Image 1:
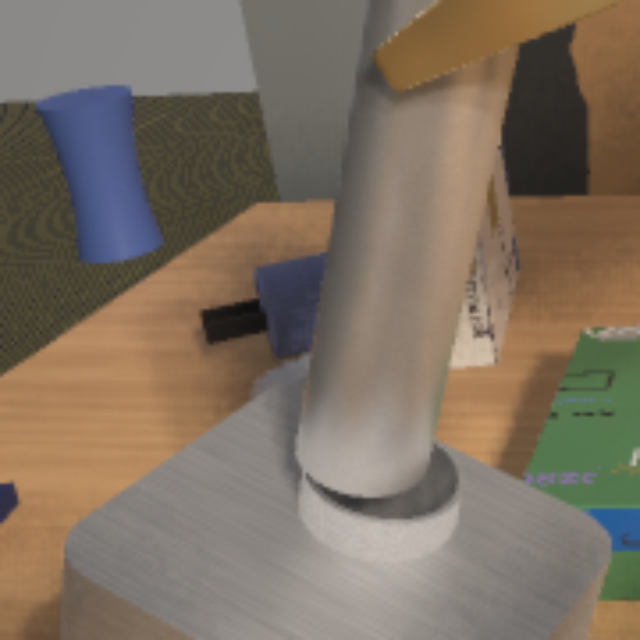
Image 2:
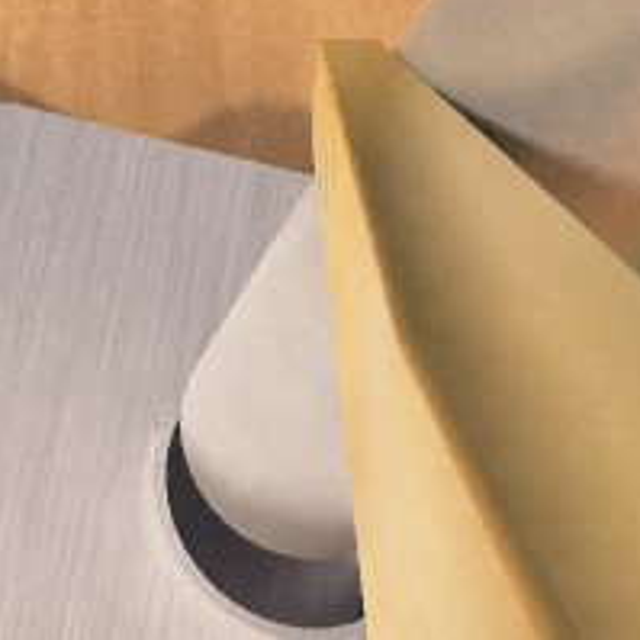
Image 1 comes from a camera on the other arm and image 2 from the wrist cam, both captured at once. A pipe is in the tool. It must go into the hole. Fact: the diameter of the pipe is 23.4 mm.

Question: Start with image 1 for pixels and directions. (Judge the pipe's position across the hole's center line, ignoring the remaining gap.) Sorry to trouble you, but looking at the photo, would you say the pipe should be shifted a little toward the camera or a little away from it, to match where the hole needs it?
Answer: toward

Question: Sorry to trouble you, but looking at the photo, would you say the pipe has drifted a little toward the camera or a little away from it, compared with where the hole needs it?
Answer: away

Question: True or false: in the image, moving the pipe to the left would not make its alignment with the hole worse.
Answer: False

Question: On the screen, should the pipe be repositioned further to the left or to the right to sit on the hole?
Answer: It should be repositioned further to the right.
